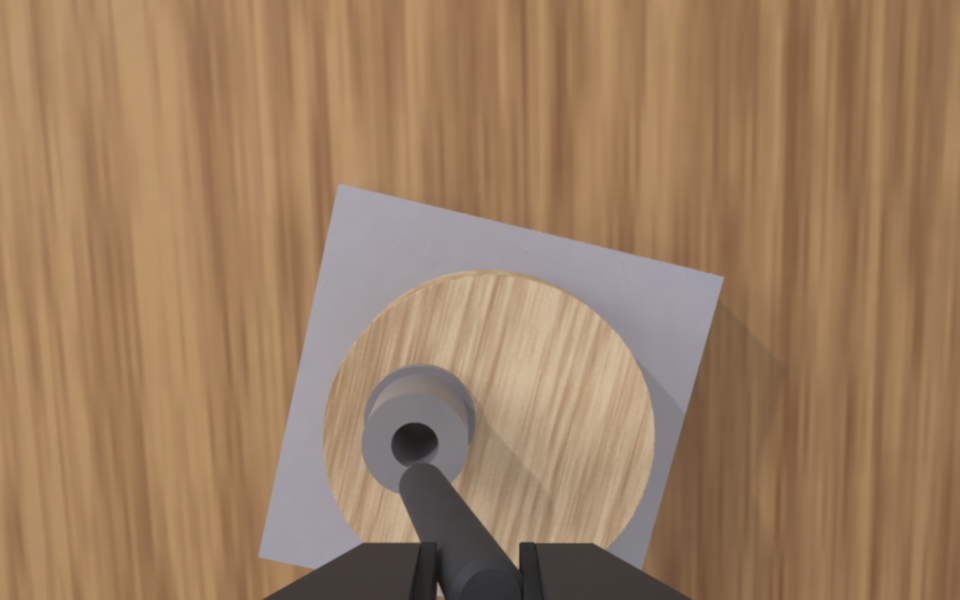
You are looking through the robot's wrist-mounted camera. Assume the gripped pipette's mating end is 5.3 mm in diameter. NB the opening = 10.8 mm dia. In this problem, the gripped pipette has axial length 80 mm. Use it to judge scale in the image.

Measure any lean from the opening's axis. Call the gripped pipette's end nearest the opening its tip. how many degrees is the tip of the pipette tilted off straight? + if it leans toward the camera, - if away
-11°
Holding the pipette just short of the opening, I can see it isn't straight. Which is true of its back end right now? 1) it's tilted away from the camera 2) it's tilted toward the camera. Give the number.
2
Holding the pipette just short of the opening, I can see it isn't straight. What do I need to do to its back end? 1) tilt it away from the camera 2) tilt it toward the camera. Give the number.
1
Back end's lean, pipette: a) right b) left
a
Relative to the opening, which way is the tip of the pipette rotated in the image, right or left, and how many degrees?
Left, 8 degrees
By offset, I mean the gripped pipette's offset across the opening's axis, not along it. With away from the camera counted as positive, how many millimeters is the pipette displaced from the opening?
3.9 mm
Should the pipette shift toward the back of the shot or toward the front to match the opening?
Toward the front
